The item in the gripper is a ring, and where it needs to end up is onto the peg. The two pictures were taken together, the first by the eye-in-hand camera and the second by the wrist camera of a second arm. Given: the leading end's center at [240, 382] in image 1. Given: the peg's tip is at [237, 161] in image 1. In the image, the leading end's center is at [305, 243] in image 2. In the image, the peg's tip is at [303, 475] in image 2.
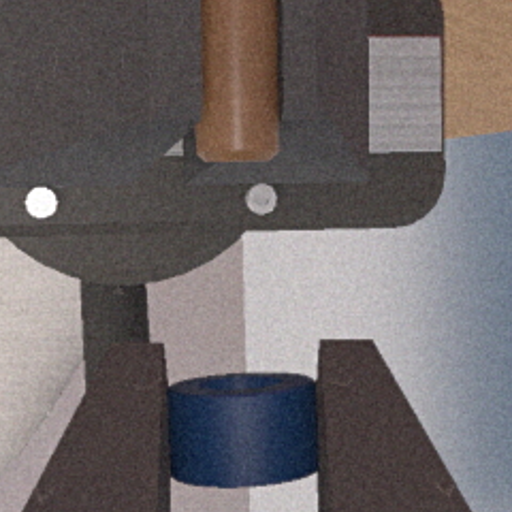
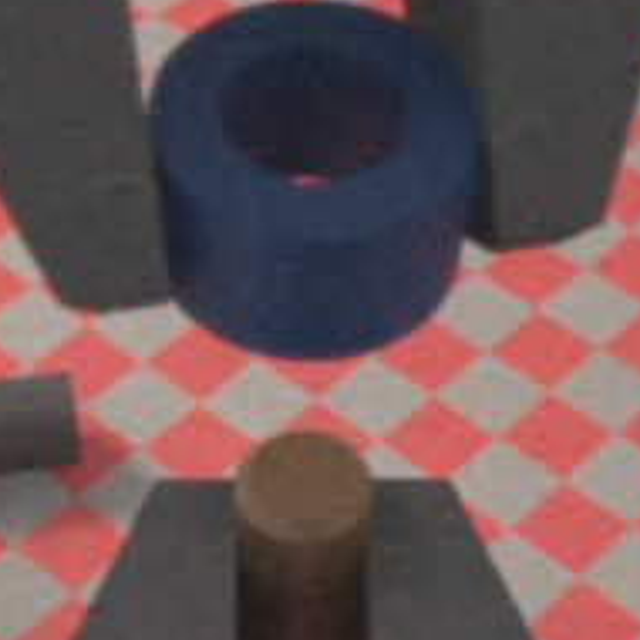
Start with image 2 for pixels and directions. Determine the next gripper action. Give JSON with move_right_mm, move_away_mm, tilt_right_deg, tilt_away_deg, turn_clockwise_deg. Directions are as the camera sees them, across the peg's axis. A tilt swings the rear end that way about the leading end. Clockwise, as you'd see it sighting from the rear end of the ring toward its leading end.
{"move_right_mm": -0.1, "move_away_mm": 1.3, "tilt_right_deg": -2, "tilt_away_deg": 0, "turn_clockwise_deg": 0}
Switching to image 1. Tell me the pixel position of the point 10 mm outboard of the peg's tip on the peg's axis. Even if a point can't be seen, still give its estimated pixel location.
[239, 261]
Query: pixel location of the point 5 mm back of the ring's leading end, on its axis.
[243, 430]
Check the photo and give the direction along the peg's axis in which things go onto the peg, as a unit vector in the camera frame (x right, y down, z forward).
[-0.02, -1.00, -0.08]
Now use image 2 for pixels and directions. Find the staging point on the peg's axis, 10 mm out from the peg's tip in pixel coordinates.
[303, 374]
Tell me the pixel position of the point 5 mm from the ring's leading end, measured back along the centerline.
[310, 174]
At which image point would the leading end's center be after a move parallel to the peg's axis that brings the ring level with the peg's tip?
[305, 493]
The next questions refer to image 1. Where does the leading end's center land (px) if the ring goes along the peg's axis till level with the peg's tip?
[236, 161]
